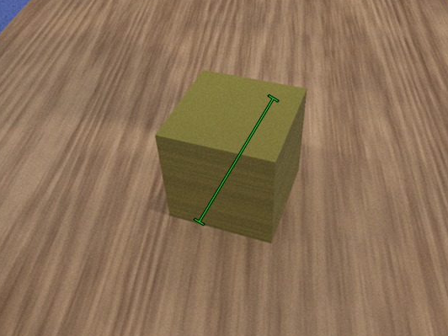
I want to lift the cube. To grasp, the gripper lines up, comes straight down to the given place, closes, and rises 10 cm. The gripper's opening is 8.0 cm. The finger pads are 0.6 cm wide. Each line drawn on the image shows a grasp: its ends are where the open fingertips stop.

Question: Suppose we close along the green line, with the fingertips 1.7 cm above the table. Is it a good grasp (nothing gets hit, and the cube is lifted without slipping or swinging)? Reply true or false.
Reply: true
